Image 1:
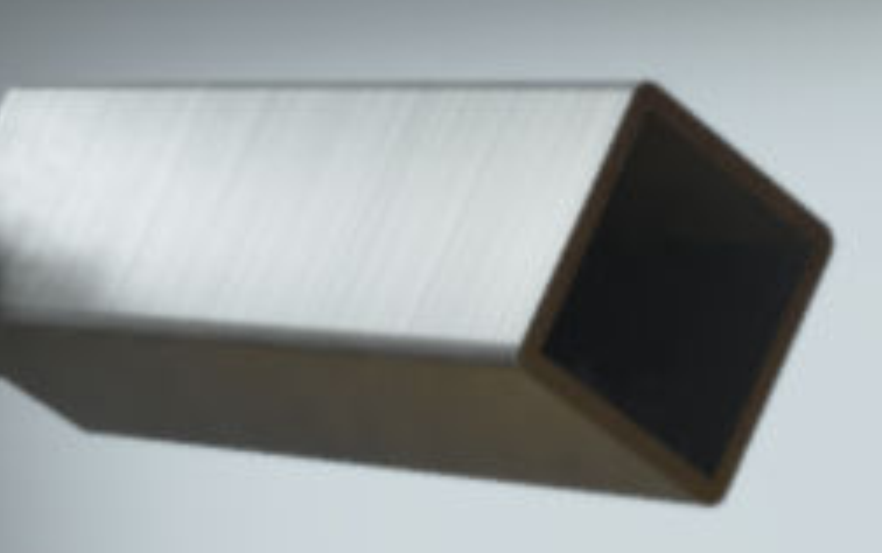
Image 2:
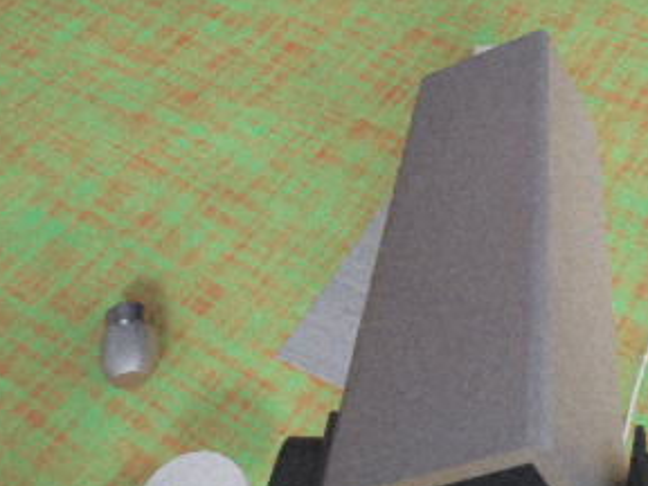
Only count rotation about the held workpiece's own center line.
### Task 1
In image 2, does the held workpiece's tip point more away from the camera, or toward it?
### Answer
away
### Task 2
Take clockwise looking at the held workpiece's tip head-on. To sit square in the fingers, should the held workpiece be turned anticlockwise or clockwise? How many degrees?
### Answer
anticlockwise, 26°
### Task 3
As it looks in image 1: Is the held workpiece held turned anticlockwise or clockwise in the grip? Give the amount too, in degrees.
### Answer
clockwise, 26°
